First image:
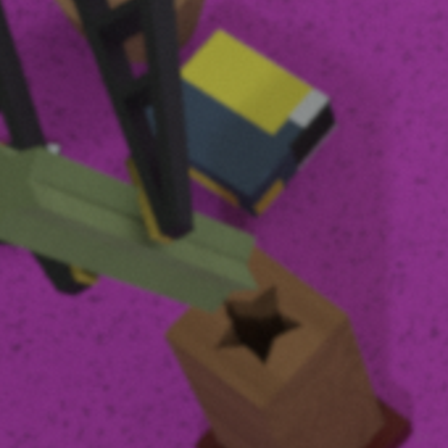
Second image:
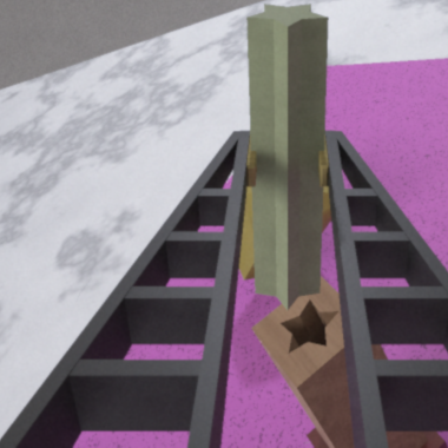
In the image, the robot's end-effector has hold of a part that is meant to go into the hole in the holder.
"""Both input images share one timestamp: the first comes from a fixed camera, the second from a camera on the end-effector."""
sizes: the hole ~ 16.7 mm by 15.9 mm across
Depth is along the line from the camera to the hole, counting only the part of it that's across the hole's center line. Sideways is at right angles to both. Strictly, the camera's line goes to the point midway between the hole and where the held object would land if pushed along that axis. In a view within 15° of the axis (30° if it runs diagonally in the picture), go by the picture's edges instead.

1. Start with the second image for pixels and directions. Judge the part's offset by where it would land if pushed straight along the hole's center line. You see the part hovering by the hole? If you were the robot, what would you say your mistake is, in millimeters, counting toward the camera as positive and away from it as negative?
+3.4 mm
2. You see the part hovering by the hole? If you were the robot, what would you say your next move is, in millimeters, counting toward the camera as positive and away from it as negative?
-3.4 mm
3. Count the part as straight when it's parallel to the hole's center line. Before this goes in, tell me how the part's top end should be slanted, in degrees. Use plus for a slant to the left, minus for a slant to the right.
+22°
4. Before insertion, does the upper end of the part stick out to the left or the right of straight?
right
